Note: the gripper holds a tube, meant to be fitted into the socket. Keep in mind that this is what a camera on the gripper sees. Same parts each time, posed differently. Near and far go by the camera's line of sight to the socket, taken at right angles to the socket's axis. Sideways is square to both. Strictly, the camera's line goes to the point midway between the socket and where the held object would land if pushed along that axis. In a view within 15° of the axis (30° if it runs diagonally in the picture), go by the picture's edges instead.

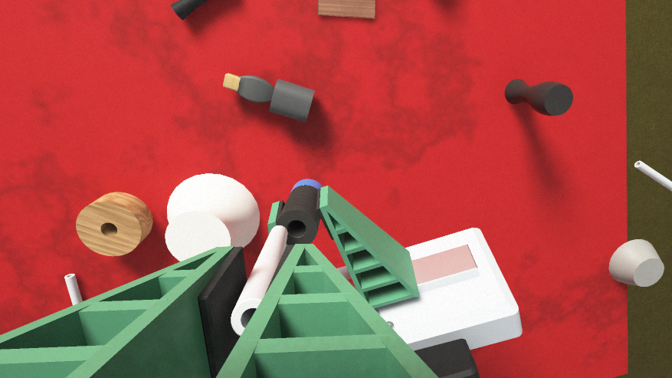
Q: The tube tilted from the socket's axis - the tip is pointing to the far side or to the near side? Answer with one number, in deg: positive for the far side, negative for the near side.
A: 20
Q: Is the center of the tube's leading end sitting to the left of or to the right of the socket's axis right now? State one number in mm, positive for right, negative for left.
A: -5.2
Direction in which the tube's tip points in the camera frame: [-0.20, -0.03, 0.98]

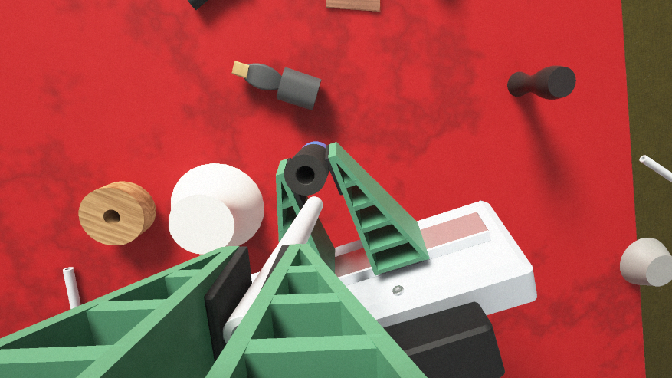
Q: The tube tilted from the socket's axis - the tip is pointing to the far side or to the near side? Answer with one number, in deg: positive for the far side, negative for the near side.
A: 4
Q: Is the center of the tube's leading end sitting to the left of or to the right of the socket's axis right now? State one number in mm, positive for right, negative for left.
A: 7.7
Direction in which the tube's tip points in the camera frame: [-0.03, -0.18, 0.98]

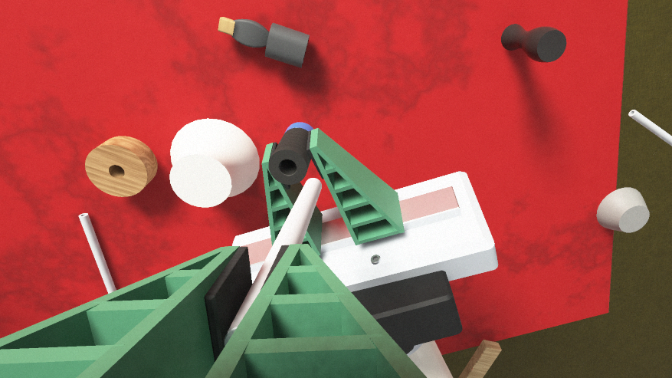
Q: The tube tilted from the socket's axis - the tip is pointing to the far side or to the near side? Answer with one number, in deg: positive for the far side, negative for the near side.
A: 11
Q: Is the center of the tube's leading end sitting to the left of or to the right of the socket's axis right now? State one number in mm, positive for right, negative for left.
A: 11.1
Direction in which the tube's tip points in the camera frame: [-0.03, -0.28, 0.96]

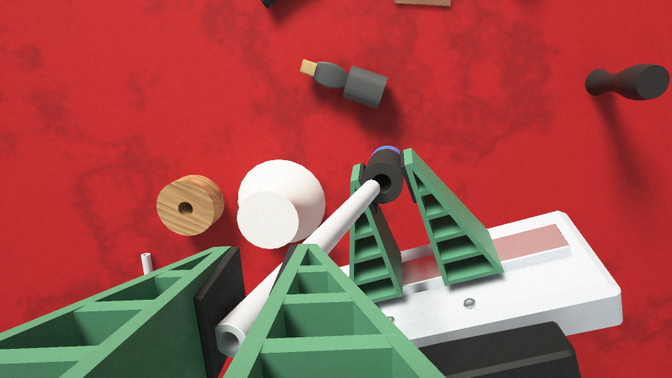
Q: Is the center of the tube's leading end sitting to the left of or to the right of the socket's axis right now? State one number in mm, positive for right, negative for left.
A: -2.8
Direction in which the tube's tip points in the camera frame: [0.24, -0.27, 0.93]

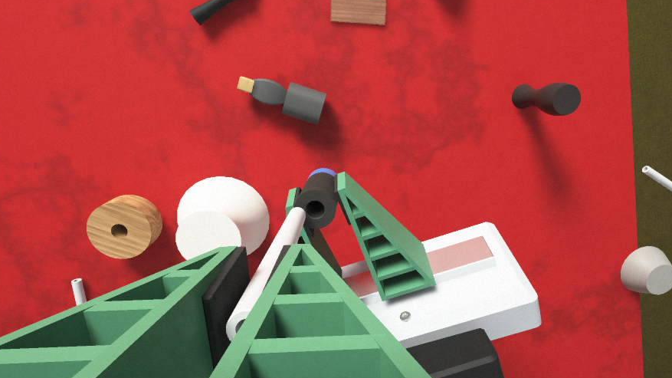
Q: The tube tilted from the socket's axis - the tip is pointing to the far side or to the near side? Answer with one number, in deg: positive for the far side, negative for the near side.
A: 10
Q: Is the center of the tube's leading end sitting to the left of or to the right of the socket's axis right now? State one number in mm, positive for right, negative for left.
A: -5.2
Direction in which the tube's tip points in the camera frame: [-0.11, -0.13, 0.99]

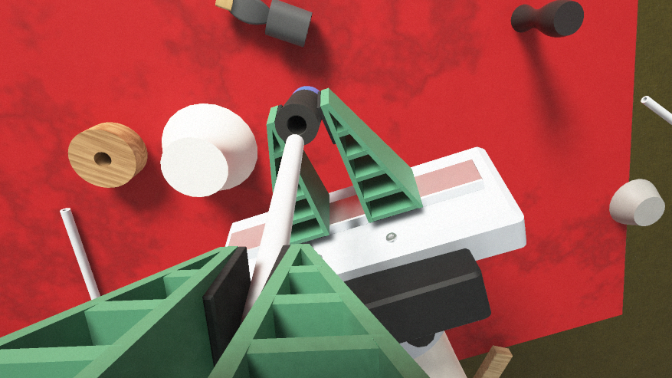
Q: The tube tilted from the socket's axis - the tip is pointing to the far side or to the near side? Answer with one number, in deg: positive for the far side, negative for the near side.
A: -3
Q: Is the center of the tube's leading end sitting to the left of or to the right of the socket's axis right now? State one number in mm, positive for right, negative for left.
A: 2.1
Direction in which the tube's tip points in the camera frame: [-0.10, -0.49, 0.87]

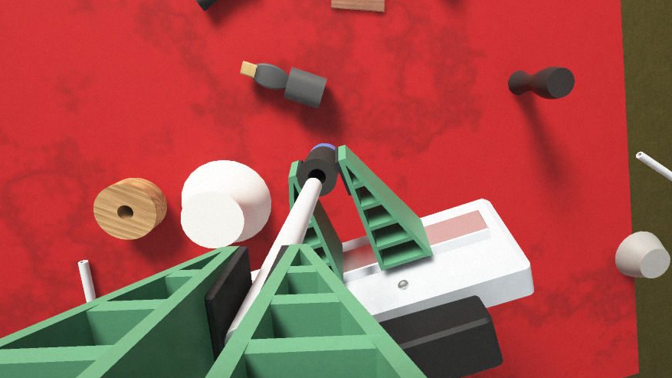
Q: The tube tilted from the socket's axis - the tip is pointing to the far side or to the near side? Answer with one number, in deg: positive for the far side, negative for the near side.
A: 0
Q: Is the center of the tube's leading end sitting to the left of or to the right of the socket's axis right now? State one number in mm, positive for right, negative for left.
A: 0.0
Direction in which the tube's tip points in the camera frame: [-0.03, -0.28, 0.96]

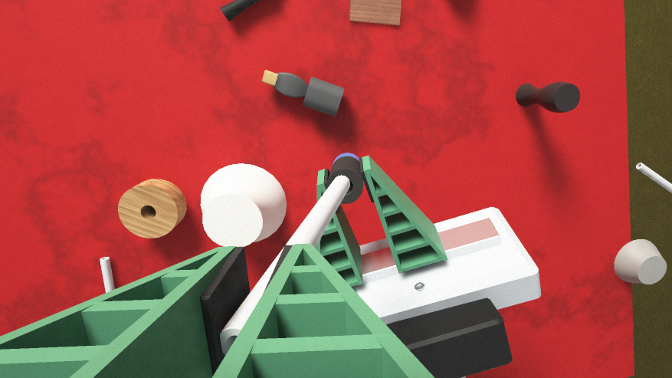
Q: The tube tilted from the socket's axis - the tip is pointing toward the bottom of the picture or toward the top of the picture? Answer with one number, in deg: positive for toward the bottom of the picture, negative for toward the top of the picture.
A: -1
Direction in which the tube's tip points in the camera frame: [0.10, -0.29, 0.95]
